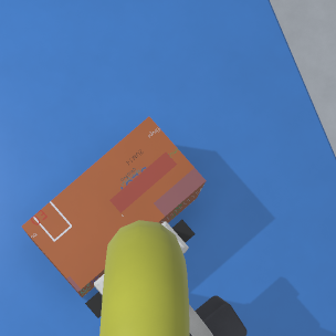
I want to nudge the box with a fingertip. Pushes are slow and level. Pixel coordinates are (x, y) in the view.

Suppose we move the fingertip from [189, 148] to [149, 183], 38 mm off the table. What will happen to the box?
It slides along with almost no turn.
